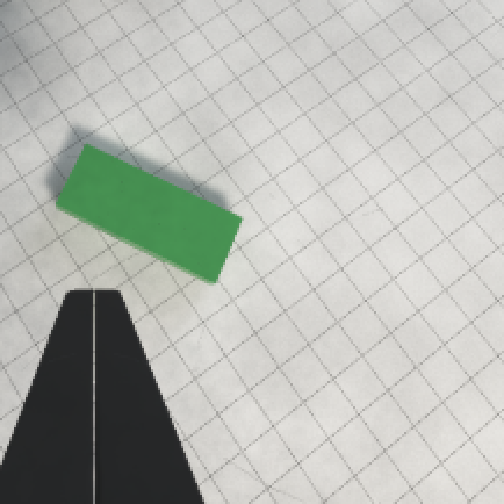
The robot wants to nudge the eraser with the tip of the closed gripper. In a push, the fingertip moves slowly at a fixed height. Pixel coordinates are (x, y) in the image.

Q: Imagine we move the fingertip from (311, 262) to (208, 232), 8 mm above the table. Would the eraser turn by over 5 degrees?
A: No.
